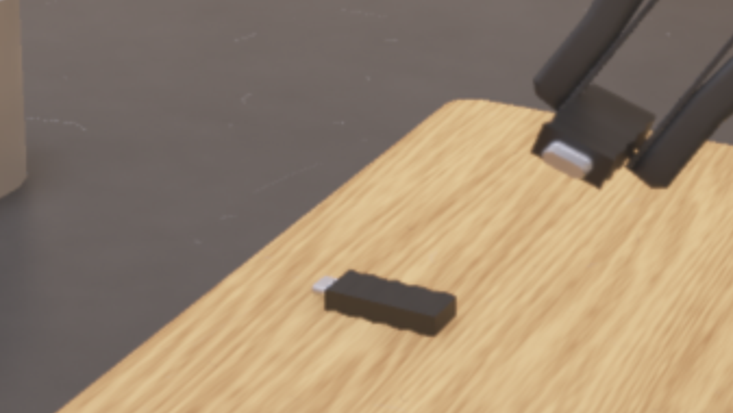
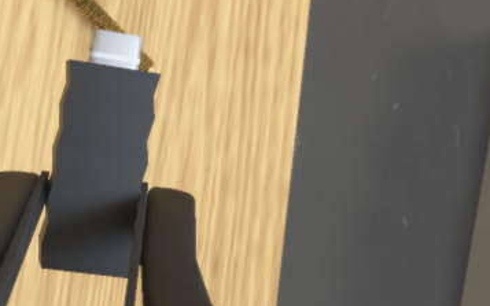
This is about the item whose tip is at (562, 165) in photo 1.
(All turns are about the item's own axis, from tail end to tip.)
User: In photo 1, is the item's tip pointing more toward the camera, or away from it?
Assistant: Toward
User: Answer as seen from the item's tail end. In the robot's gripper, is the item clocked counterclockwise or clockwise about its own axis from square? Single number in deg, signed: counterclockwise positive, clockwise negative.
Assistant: -14
